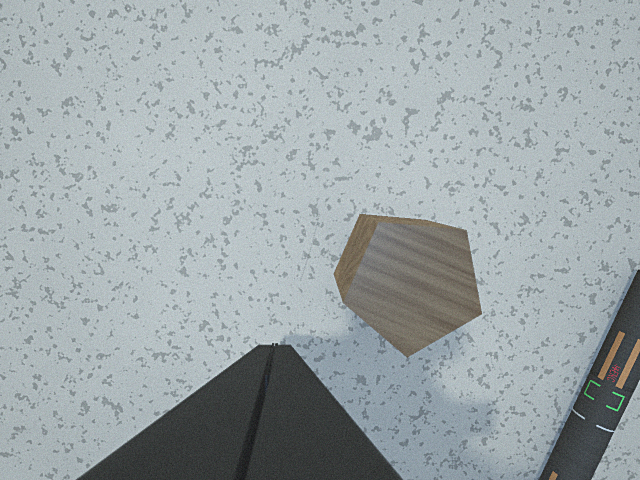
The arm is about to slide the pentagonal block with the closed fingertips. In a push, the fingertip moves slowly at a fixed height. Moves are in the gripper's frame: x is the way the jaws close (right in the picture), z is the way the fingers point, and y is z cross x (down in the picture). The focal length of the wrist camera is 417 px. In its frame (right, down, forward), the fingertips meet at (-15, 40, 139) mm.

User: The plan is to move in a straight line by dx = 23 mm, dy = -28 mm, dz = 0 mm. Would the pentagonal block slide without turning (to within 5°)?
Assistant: No

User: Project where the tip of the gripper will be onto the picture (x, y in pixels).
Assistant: (345, 277)

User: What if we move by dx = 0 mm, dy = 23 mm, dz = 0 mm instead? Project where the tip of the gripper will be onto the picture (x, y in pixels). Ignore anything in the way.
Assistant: (275, 424)

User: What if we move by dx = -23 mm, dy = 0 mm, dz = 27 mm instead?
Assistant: (221, 332)

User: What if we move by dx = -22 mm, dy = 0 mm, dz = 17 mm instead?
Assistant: (218, 341)

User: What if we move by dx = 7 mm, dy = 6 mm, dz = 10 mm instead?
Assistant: (295, 366)

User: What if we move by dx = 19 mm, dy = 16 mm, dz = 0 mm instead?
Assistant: (329, 404)

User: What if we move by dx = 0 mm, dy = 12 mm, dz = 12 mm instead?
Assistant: (277, 378)
